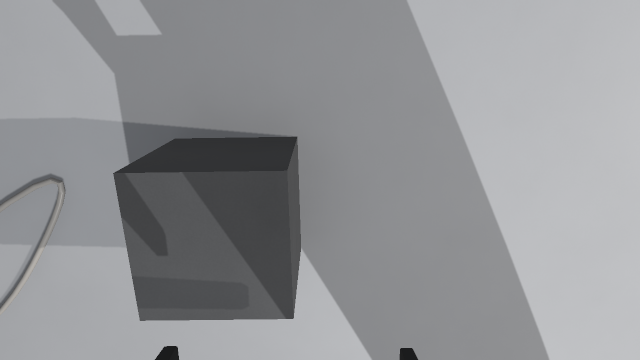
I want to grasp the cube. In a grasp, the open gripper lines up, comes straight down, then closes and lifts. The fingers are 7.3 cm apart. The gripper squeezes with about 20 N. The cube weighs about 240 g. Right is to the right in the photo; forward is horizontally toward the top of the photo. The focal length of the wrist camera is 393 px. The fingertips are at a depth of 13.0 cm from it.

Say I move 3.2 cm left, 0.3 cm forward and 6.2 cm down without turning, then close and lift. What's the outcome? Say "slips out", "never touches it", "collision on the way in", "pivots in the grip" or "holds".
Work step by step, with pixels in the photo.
Open fingertips: (156, 256) and (308, 257)
Their height above the table: 3.4 cm
Way in: clear.
The fingers overlap it by 3.0 cm from their tips.
Width at the pads: 6.3 cm
Once gripped, the pads press on it head-on.
Weight: about 240 g
Center of mass: (227, 218), 1.9 cm horizontally from the middle of where it's gripped
The pads can hold that.
Answer: holds
